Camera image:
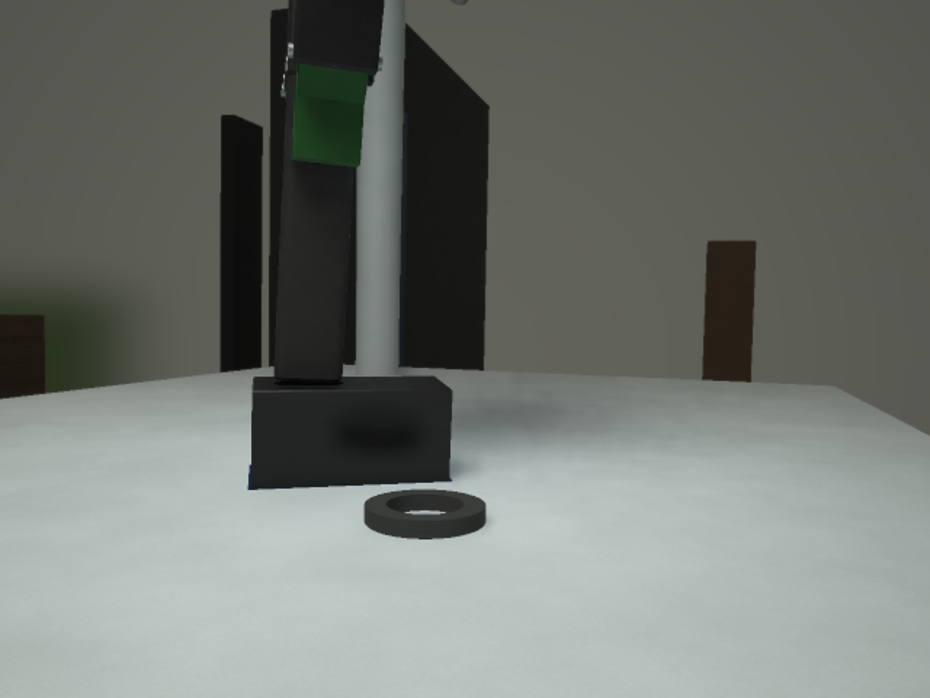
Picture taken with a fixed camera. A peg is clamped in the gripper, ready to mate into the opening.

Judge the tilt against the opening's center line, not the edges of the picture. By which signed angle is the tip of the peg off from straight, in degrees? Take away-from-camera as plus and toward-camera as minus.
-2.9°
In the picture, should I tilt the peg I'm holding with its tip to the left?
No
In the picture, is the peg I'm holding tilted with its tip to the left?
Yes
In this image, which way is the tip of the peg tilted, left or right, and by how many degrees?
Left, 2.0 degrees
